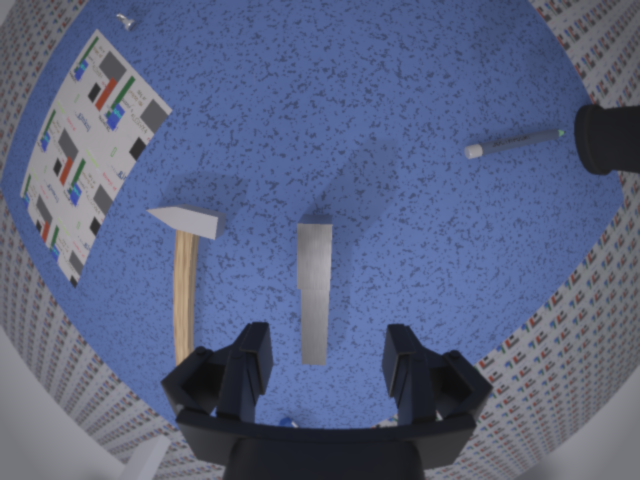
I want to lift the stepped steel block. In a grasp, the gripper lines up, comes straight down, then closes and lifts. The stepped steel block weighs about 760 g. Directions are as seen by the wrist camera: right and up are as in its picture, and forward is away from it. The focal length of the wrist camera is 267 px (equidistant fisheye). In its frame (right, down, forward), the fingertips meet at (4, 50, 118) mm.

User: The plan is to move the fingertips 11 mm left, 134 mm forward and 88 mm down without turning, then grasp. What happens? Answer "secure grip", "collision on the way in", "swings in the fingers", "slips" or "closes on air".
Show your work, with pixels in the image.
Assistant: Open fingertips: (287, 372) and (338, 373)
Their height above the table: 20 mm
Way in: clear.
Between the pads: nothing. They close 4 mm short of it.
Answer: closes on air
